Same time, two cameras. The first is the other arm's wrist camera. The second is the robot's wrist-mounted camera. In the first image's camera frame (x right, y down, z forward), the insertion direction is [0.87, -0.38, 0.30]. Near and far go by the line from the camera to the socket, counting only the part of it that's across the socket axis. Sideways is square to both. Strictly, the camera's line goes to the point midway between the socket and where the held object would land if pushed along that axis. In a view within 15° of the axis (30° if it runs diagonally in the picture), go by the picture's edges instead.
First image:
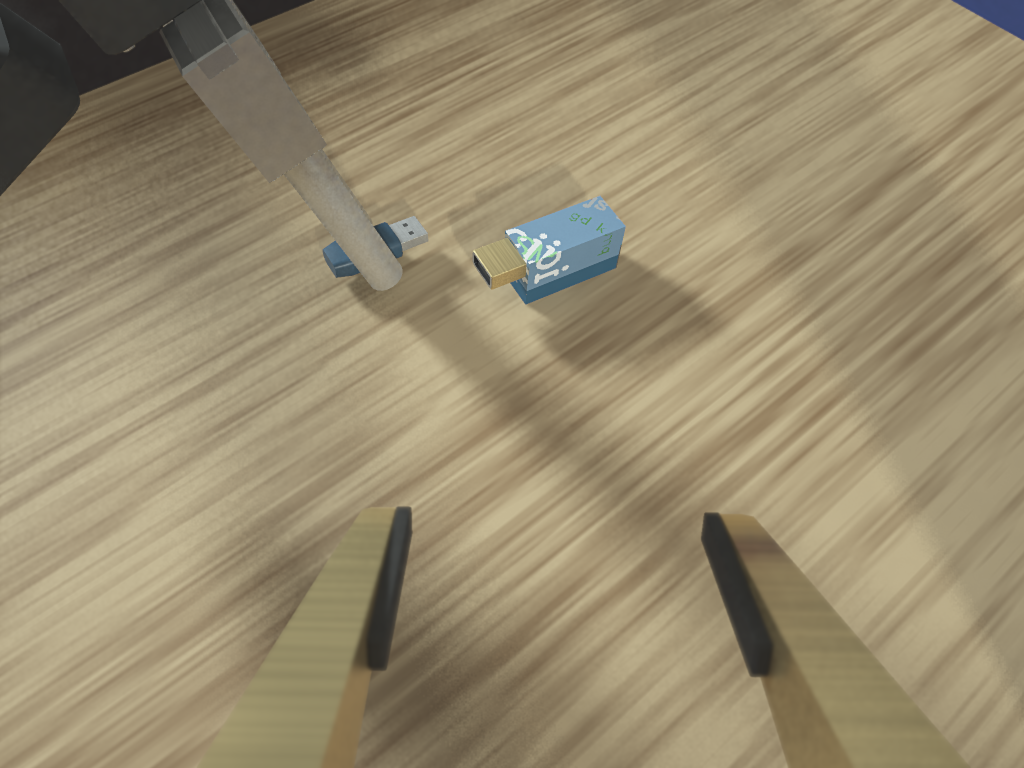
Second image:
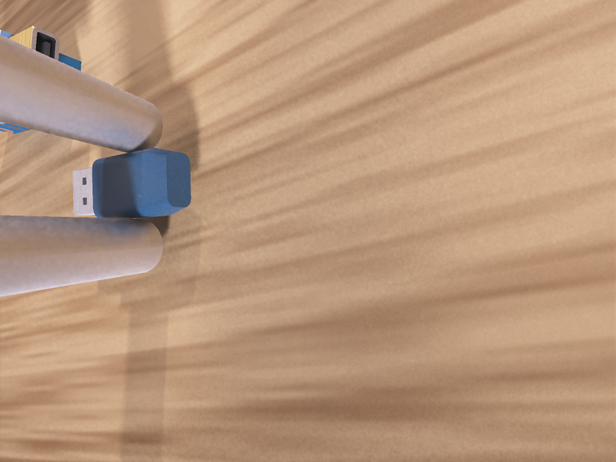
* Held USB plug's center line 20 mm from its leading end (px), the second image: (126, 187)

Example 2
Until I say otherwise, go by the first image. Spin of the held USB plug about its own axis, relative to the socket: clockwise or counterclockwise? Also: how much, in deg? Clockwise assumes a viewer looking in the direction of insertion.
Counterclockwise, 5°

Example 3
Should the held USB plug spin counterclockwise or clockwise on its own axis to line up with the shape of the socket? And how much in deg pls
Clockwise, 5°

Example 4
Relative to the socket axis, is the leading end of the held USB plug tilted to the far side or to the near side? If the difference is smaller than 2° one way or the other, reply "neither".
neither

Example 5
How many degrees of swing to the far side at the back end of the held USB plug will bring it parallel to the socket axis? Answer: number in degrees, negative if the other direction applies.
1
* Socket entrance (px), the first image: (482, 270)
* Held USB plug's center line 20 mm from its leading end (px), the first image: (375, 245)
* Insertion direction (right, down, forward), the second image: [-0.83, 0.02, 0.55]
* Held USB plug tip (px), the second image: (80, 193)
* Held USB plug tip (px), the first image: (421, 228)
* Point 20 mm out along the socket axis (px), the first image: (433, 288)
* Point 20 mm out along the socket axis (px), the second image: (86, 39)
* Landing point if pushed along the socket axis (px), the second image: (66, 194)

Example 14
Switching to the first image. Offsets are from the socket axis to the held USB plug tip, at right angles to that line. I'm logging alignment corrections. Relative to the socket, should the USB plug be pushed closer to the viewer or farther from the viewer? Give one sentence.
It should be pushed closer to the viewer.

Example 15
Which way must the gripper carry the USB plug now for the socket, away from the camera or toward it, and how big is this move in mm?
Toward the camera, 30.1 mm.
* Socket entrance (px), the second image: (44, 57)
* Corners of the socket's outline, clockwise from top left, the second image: (37, 31), (55, 39), (52, 82), (33, 76)
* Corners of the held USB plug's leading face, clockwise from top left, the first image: (414, 215), (428, 232), (429, 241), (415, 223)

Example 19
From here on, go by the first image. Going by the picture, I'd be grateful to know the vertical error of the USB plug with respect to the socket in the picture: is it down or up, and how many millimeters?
Up, 22.8 mm
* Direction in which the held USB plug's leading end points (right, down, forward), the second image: [-0.84, 0.04, 0.55]
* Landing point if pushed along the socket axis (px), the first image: (438, 222)

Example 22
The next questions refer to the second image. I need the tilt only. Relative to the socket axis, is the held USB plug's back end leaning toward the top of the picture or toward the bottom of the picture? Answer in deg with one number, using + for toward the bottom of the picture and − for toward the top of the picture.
-1
